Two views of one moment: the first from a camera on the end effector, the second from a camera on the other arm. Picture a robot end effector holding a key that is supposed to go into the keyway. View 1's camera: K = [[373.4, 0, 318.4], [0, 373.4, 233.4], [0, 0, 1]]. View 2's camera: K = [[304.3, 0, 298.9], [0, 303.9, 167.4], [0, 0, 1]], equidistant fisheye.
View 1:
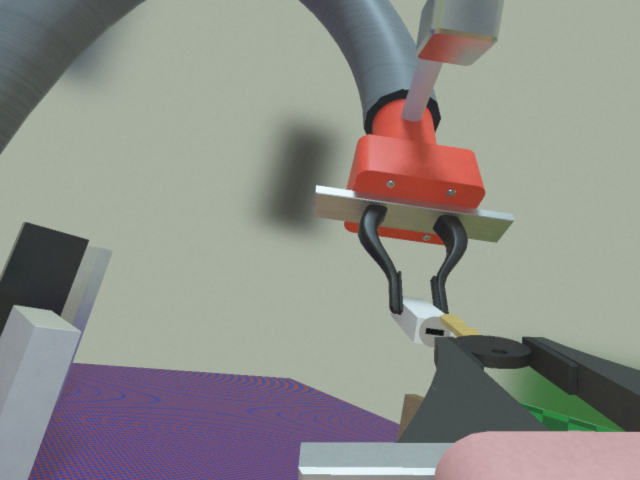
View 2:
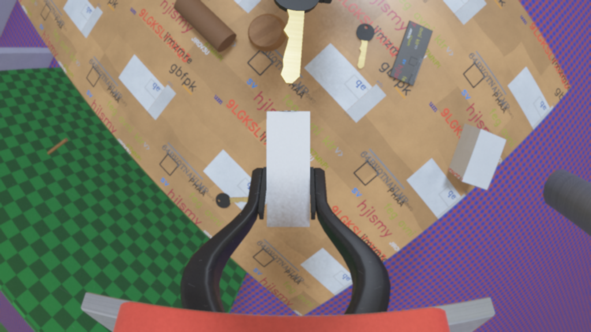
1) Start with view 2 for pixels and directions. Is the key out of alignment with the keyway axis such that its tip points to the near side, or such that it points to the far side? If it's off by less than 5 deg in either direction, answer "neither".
neither

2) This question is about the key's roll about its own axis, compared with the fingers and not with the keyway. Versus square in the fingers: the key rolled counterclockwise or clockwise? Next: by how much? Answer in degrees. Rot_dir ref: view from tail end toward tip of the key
0.0 deg

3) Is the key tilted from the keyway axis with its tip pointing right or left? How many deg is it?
3.9 deg left

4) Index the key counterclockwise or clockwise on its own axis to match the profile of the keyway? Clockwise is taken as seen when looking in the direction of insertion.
clockwise

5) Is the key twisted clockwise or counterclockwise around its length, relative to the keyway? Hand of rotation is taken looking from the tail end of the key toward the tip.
counterclockwise

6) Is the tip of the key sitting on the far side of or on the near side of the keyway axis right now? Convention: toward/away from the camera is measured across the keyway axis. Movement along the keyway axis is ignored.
near side

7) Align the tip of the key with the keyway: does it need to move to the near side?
no
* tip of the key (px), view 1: (446, 316)
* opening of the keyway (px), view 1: (434, 331)
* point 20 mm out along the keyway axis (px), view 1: (453, 348)
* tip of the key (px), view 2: (288, 83)
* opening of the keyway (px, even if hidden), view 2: (289, 113)
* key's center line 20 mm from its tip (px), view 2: (292, 35)
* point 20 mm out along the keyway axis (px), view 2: (289, 66)
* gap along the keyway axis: 10.2 mm
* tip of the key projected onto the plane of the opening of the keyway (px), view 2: (288, 109)
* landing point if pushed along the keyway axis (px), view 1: (437, 310)

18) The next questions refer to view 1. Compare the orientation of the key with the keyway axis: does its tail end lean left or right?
left

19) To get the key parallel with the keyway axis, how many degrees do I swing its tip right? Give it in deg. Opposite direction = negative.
-3.8
